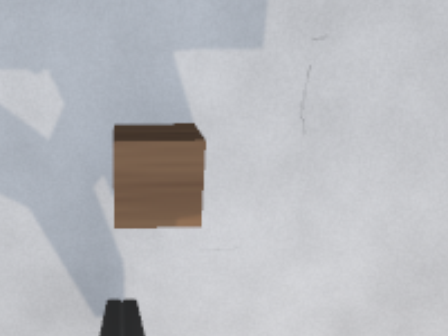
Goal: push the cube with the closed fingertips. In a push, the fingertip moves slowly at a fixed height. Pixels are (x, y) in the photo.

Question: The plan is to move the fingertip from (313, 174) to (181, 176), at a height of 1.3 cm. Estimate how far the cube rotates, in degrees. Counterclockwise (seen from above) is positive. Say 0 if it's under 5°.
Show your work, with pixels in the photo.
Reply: In the photo, it goes mostly left.
The center of mass is at (155, 173).
The push's line passes through the center of mass.
Pushing left, through the center of mass, slides it with almost no turn.
Answer: 0
